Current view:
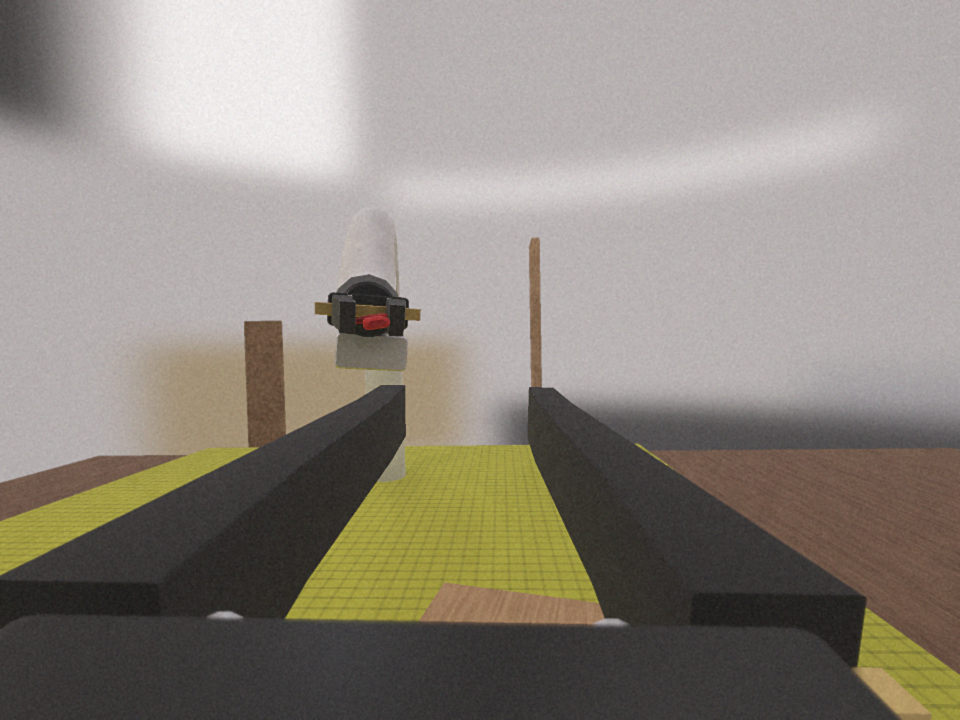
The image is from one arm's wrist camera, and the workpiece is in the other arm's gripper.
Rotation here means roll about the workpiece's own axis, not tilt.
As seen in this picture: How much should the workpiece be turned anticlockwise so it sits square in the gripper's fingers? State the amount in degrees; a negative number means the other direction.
-12.7

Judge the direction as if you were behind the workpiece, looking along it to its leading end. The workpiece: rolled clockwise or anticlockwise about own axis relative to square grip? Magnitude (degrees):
Clockwise, 12.7°

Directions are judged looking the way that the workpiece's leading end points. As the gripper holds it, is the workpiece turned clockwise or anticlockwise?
Clockwise
